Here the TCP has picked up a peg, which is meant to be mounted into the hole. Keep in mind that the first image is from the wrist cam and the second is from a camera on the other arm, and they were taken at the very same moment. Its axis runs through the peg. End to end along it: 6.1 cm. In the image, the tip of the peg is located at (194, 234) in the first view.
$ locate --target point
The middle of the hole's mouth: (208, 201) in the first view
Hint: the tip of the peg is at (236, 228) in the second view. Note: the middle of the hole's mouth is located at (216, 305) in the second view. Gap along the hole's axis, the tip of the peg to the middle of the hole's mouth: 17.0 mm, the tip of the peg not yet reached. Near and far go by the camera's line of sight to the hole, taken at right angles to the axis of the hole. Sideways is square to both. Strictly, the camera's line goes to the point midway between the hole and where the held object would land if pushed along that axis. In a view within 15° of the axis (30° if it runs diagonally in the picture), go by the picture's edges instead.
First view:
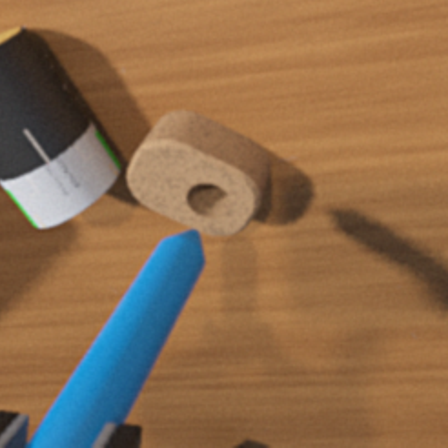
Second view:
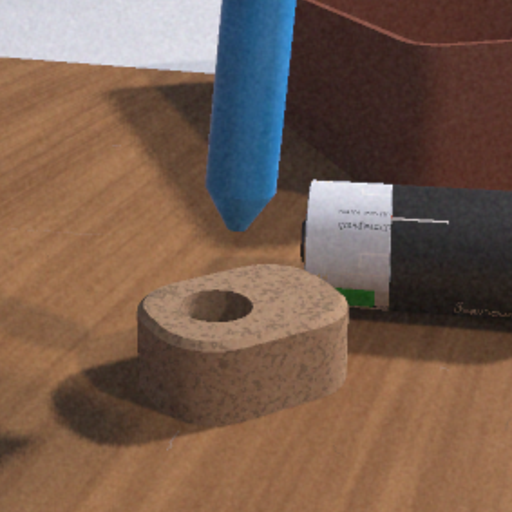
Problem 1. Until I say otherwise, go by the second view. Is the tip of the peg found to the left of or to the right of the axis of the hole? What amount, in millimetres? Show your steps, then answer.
Tip at (236, 228), hole at (216, 305)
Gap along the axis ≈ 17.0 mm
Pushed straight in, it lands at (236, 319)
Its miss has a component of 20.2 px to the right
Scale that way ≈ 5.64 px/mm
Offset = 20.2 / 5.64 = 3.6 mm
Final answer: Right, 3.6 mm

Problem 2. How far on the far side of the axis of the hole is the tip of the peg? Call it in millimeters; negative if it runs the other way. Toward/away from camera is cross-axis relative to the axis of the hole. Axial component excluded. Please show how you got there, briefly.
The second view: tip at (236, 228), hole at (216, 305)
The first view: tip at (194, 234), hole at (208, 201)
Let g be the gap along the axis, d the offset away from the second view's camera, and s the offset to the right in the second view
s ≈ 3.6 mm
In the second view it looks 13.0 mm out along the axis: 0.9 g + 0.44 d = 13.0
In the first view it looks 0.1 mm across the axis (right is positive): -0.57 d - 0.82 s = 0.1
Solving: g = 17.1 mm, d = -5.4 mm
Final answer: -5.4

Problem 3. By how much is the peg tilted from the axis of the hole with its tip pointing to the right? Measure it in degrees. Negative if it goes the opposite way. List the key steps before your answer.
Tip at (236, 228)
30 mm back along its center line: (253, 57)
If it were straight, that would be at (235, 57)
The difference has a component of 17.6 px to the right
At about 6.08 px/mm, that's 17.6 / 6.08 = 2.9 mm
Its tail end leans asin(2.9 / 30) = 6° that way, so its tip points to the left
Final answer: -6
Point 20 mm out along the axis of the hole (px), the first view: (182, 260)
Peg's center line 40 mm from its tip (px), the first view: (93, 406)
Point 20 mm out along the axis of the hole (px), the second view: (215, 200)
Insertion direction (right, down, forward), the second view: [0.03, 0.97, 0.23]
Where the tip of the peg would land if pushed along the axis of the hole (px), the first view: (215, 185)
